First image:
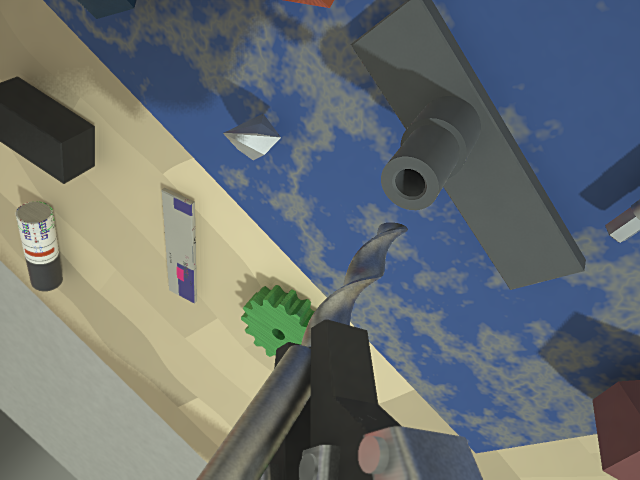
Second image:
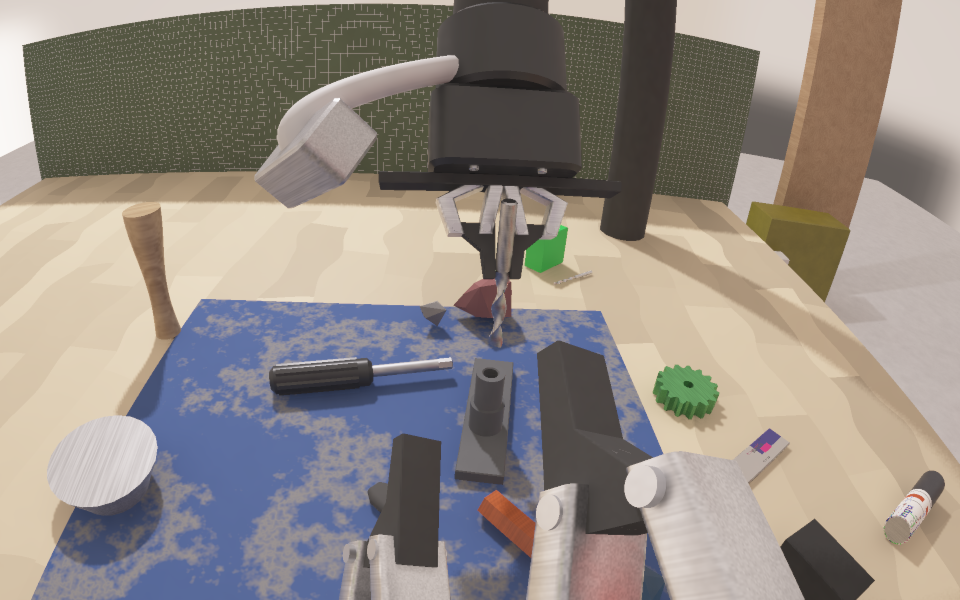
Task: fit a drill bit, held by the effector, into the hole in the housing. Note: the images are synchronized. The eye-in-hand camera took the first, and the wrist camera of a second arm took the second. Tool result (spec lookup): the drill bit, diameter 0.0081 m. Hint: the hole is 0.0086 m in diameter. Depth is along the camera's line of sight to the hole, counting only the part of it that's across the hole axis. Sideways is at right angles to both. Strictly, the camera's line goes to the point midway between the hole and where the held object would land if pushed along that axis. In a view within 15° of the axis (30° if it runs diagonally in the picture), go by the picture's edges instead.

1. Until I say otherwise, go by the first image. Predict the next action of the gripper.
Move the drill bit 3.0 mm left and 2.2 mm towards the camera. Then guide it straight in.
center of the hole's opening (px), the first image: [409, 184]
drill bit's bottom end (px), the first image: [392, 228]
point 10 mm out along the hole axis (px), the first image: [396, 202]
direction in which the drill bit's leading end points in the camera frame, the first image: [0.45, -0.55, 0.71]
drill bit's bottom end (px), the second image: [495, 344]
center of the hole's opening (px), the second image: [490, 372]
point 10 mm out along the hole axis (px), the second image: [492, 358]
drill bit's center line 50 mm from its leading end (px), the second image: [503, 263]
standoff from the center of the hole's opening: 17.1 mm
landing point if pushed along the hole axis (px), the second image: [492, 368]
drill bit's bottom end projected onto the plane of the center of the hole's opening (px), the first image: [414, 195]
